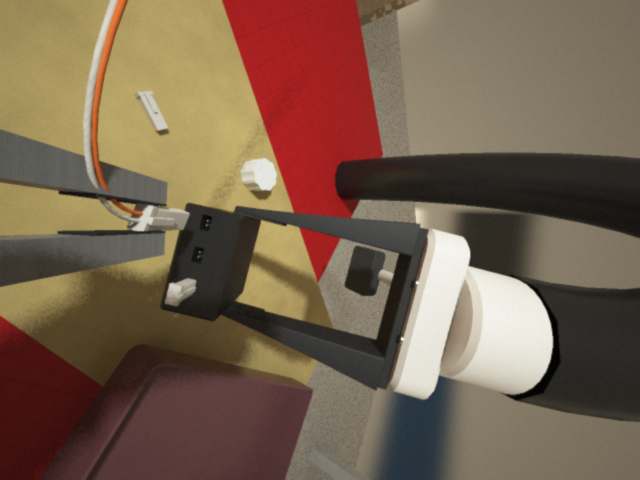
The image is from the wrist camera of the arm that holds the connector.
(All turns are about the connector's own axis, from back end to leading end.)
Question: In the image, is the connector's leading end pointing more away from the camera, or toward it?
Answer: away
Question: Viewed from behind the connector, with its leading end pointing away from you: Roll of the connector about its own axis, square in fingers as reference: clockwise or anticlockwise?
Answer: clockwise
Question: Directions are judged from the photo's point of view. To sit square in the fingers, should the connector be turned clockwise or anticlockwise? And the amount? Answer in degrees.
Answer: anticlockwise, 19°
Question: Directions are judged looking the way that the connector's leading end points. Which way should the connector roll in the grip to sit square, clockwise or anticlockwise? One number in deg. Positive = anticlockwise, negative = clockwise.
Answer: +19
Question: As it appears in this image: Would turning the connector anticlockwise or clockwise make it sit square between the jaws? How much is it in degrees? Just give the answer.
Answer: anticlockwise, 19°
